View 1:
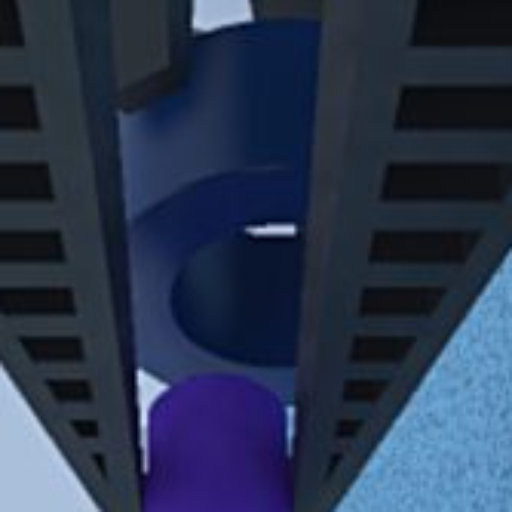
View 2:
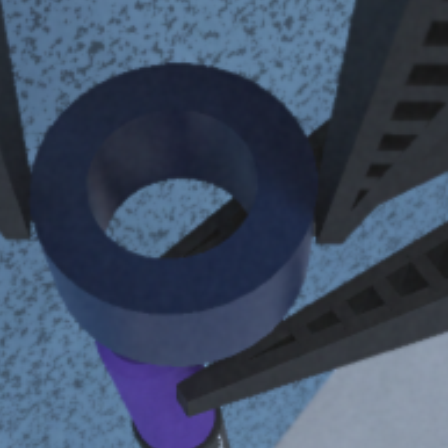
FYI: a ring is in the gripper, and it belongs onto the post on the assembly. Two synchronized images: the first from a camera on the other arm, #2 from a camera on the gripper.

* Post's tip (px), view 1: [217, 406]
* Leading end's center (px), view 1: [280, 302]
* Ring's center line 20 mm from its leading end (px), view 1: [277, 164]
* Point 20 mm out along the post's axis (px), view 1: [217, 275]
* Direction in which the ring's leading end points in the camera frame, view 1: [0.00, 0.89, -0.45]
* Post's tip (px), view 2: [142, 328]
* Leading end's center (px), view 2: [179, 245]
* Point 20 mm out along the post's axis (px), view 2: [123, 279]
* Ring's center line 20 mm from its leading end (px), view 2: [171, 183]
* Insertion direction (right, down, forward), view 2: [0.14, 0.40, 0.91]
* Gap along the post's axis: 5 mm
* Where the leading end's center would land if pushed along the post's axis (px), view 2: [182, 258]
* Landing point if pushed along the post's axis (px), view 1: [281, 339]
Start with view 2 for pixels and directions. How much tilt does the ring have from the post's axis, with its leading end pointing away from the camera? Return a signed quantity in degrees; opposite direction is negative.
-0.8
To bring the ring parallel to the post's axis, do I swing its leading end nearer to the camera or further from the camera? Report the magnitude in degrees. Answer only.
Further, 0.8 degrees
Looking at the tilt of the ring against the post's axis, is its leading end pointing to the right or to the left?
Left
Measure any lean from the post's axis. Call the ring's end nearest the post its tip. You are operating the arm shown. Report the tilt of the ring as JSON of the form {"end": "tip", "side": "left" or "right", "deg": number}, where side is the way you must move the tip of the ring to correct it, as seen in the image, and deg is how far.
{"end": "tip", "side": "right", "deg": 3.1}
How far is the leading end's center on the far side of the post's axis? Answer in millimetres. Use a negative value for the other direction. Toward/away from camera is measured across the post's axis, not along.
10
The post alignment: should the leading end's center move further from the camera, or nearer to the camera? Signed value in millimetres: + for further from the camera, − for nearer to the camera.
-10
